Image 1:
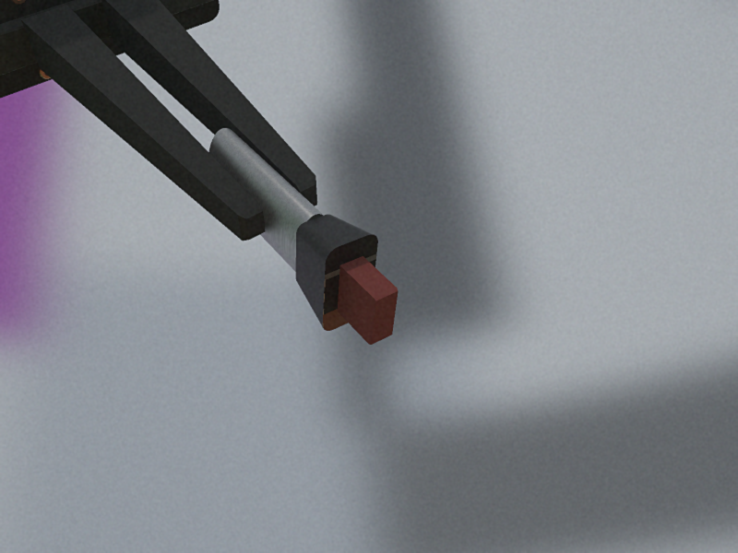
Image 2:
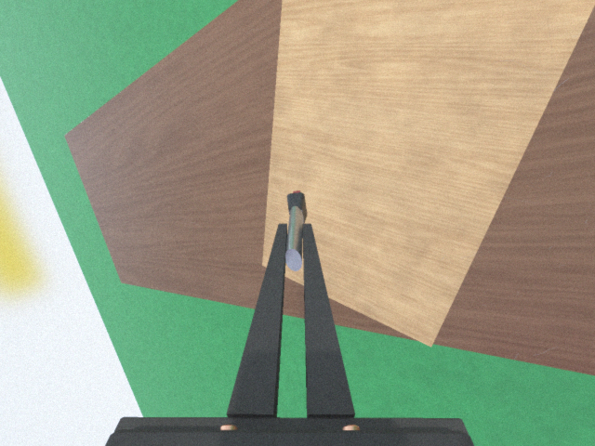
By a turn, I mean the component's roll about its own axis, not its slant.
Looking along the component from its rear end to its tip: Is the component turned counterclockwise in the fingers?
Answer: Yes
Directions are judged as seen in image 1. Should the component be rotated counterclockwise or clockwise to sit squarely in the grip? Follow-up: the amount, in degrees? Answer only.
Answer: 8° counterclockwise
